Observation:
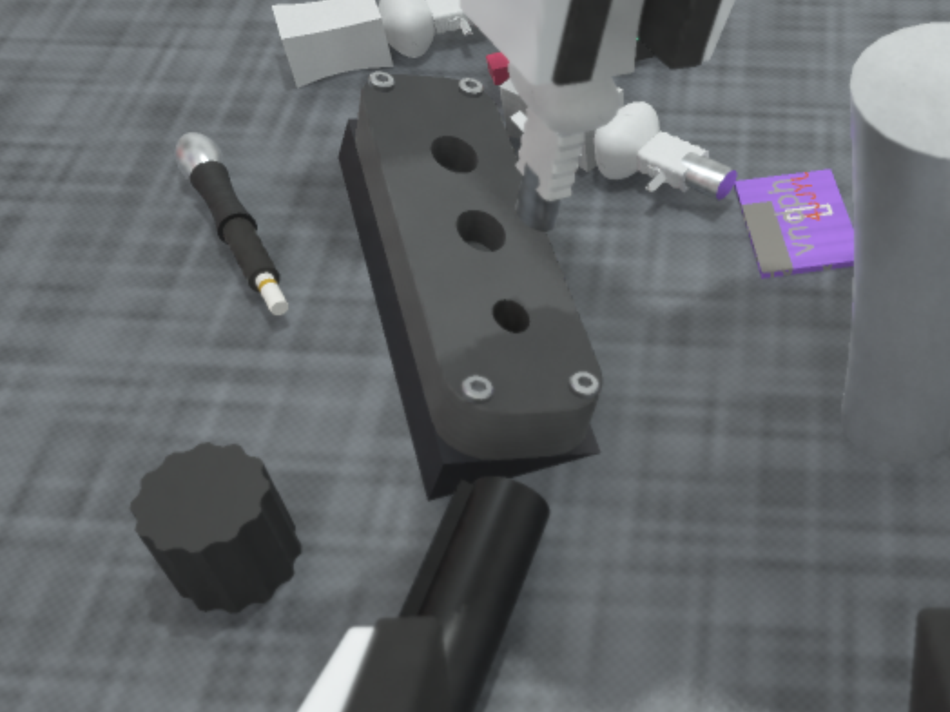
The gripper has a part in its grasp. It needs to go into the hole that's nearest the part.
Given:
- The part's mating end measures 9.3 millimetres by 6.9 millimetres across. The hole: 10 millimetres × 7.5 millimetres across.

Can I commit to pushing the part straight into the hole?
No. Tilt the part's back end 2° away from the viewer, pivoting on its tip. Turn it 18° clockwise, as seen from its back end. Then push it straight in.
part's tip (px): [535, 216]
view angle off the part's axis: 52°
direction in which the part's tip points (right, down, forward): [-0.27, 0.63, 0.73]
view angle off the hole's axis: 49°
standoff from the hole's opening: 25.7 mm
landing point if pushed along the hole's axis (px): [511, 316]
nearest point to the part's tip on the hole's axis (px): [535, 216]
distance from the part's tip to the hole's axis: 0.0 mm
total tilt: 2°
